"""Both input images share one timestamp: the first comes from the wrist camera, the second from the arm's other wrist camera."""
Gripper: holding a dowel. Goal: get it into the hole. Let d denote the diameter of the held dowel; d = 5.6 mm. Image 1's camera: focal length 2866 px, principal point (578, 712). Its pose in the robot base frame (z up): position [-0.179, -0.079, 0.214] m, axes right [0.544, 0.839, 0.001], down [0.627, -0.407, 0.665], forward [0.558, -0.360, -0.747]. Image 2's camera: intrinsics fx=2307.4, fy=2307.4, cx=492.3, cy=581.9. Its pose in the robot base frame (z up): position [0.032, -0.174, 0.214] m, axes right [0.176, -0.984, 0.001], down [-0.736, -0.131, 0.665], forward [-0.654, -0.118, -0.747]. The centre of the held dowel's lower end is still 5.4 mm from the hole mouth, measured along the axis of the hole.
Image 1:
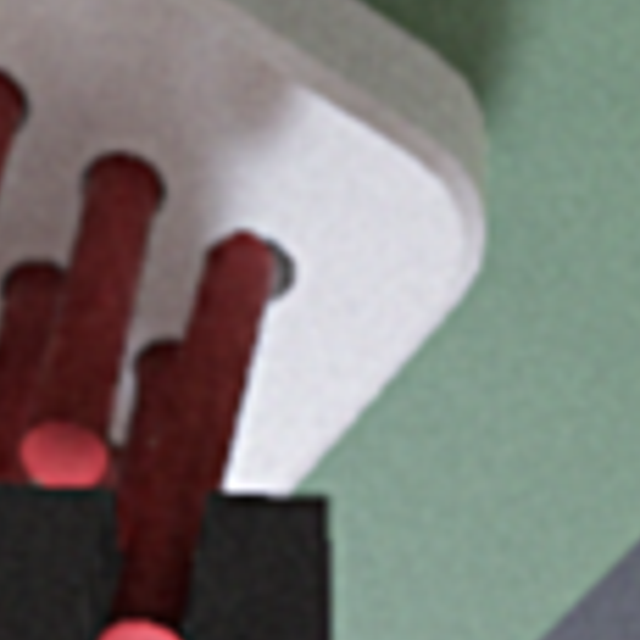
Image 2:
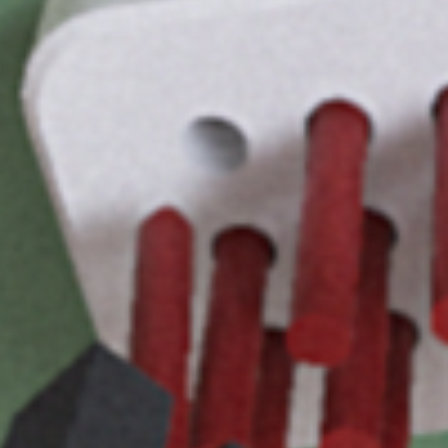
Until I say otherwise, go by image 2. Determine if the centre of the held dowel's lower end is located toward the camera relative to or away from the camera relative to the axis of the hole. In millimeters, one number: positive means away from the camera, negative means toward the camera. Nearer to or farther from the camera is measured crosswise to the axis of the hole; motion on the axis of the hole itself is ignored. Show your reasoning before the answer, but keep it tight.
Image 2: tip at (167, 215), hole at (214, 146)
Image 1: tip at (246, 241), hole at (255, 270)
Let g be the gap along the axis, d the offset away from image 2's camera, and s the offset to the right in image 2
s ≈ -3.2 mm
In image 2 it looks 7.3 mm out along the axis: 0.52 g + 0.85 d + 0.01 s = 7.3
In image 1 it looks -2.1 mm out along the axis: 0.55 g - 0.63 d + 0.55 s = -2.1
Solving: g = 5.4 mm, d = 5.3 mm
=> 5.3
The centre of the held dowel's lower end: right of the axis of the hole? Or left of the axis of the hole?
left
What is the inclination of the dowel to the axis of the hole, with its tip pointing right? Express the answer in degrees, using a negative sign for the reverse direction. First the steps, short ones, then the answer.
Tip at (167, 215)
20 mm back along its center line: (160, 340)
If it were straight, that would be at (143, 337)
The difference has a component of 16.5 px right
At about 11.34 px/mm, that's 16.5 / 11.34 = 1.5 mm
Its rear end leans asin(1.5 / 20) = 4° that way, so its tip points left
=> -4
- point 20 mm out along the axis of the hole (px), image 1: (233, 418)
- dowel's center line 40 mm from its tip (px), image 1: (160, 585)
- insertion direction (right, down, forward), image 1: [0.00, -0.66, 0.75]
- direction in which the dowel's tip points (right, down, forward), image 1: [0.06, -0.69, 0.72]
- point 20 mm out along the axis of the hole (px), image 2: (194, 262)
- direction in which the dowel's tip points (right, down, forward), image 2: [-0.07, -0.67, 0.74]
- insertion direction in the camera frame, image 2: [0.00, -0.66, 0.75]
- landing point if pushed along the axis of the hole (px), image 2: (172, 185)
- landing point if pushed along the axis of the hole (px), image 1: (252, 203)
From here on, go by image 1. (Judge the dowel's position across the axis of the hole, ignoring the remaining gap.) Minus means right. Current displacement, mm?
1.0 mm
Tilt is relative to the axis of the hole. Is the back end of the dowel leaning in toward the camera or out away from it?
away
